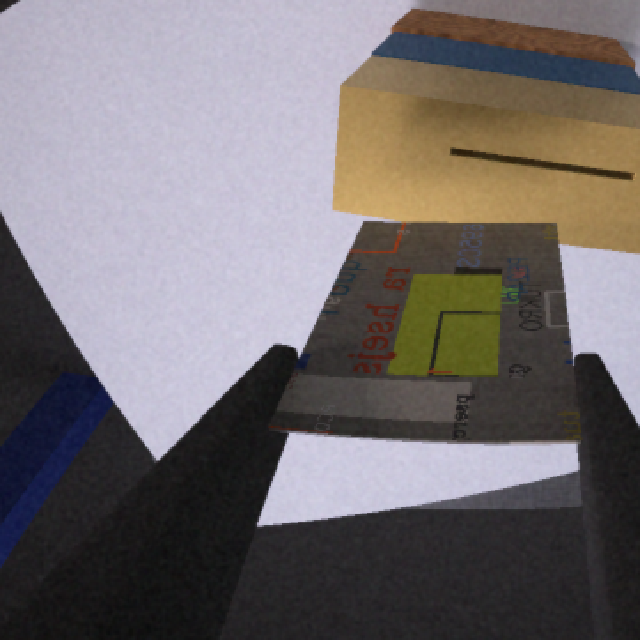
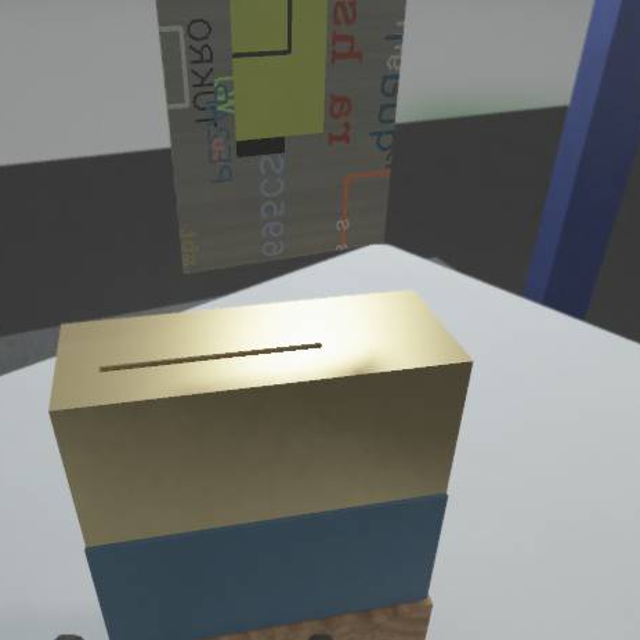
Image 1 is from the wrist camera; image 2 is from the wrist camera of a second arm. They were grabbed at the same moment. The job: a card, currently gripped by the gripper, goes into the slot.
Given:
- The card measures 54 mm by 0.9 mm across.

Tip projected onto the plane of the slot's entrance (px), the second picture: x=287, y=321
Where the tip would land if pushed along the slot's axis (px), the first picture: x=464, y=197
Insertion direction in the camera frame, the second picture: [0.01, 0.80, 0.60]
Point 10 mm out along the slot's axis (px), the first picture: x=544, y=177

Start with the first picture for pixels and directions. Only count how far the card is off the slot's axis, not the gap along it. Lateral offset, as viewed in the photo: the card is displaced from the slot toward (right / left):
Left
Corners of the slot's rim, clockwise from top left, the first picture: x=452, y=148, x=633, y=173, x=632, y=180, x=451, y=154
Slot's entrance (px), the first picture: x=543, y=164
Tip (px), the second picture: x=288, y=257
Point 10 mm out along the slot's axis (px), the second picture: x=210, y=321
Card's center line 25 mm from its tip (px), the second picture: x=288, y=154

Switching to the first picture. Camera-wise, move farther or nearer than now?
Nearer
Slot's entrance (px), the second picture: x=213, y=356
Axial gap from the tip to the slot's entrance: 18.3 mm
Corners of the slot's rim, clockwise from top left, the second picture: x=101, y=367, x=318, y=343, x=320, y=347, x=100, y=371
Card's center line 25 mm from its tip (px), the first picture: x=451, y=267

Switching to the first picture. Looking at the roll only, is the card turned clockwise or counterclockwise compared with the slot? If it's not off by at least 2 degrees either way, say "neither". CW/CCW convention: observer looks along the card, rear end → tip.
Counterclockwise

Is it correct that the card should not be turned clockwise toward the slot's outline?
No
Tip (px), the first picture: x=459, y=223
